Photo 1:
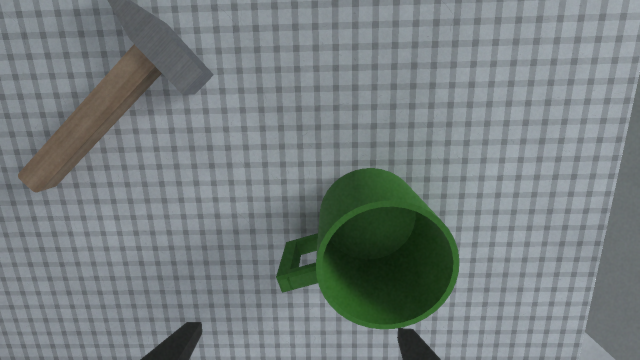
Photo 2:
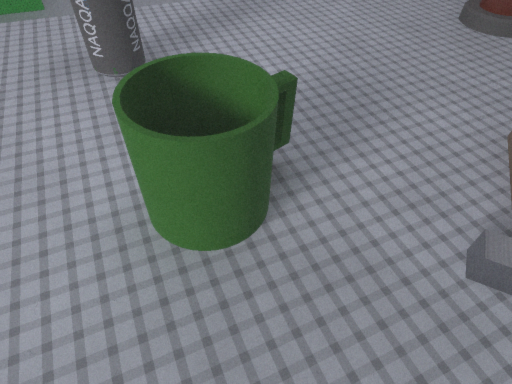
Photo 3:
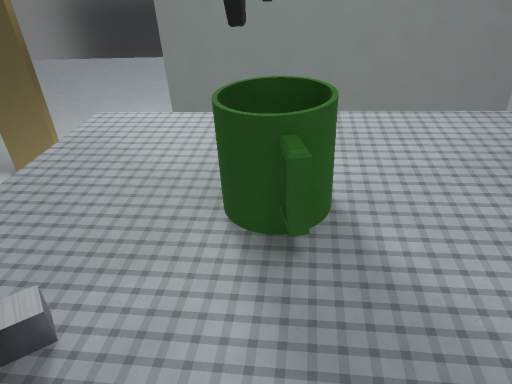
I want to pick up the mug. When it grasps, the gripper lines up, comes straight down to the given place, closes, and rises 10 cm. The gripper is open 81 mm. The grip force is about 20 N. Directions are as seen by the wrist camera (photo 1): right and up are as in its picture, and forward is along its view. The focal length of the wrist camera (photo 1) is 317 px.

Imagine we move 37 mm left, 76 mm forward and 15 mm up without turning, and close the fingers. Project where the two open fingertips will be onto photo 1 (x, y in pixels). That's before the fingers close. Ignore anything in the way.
[189, 250] and [312, 253]

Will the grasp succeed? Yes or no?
No

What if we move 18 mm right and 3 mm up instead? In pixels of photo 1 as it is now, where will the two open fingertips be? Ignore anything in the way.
[244, 319] and [440, 325]

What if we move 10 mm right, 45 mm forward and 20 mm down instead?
[250, 324] and [395, 328]

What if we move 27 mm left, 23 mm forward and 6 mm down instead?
[164, 316] and [329, 321]

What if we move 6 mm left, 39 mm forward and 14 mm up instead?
[218, 267] and [368, 271]

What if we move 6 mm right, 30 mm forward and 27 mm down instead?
[235, 351] and [395, 356]
